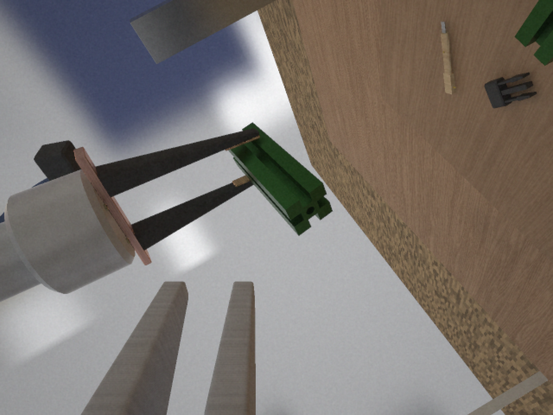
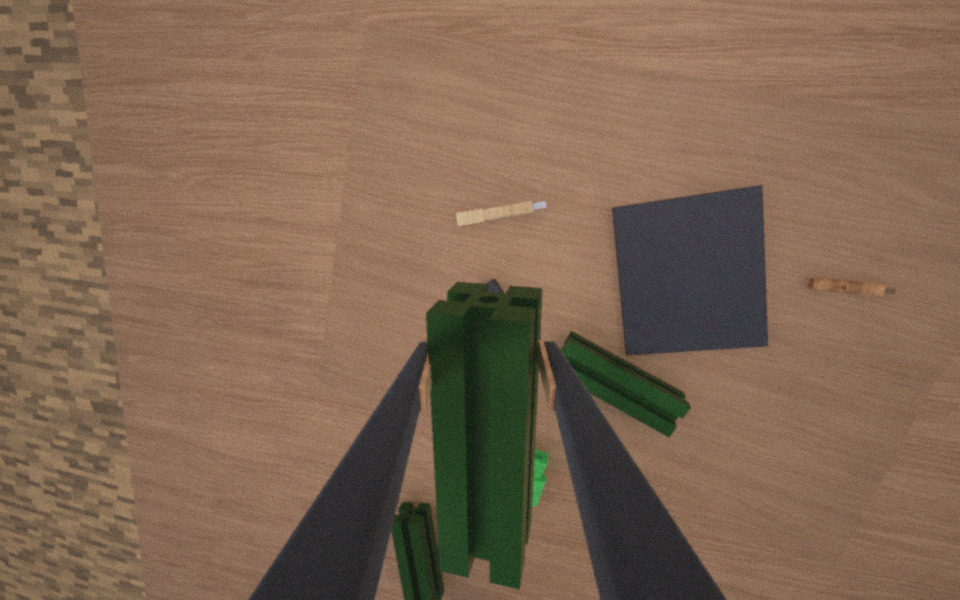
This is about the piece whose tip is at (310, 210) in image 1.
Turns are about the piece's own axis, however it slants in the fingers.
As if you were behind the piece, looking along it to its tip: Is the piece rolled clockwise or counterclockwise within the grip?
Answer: Clockwise

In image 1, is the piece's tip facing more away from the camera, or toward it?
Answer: Toward

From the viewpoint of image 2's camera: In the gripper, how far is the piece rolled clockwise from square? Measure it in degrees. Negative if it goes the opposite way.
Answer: 13
